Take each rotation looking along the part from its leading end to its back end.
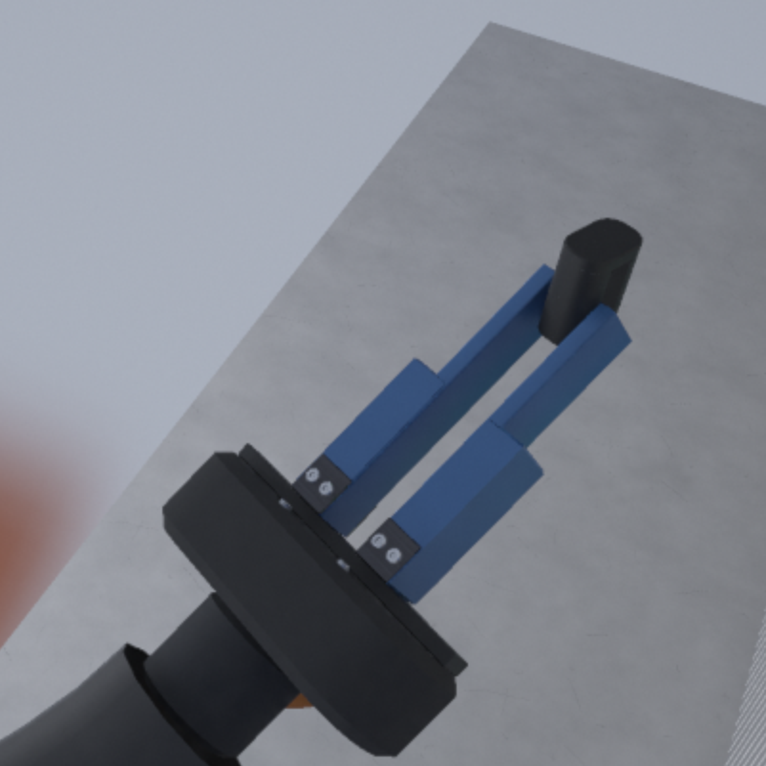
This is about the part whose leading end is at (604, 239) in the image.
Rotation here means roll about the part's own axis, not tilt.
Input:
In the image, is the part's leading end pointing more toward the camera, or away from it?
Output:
Toward

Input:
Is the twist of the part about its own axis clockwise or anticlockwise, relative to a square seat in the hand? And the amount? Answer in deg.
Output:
7 degrees anticlockwise

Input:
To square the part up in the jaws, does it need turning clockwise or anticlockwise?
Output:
Clockwise
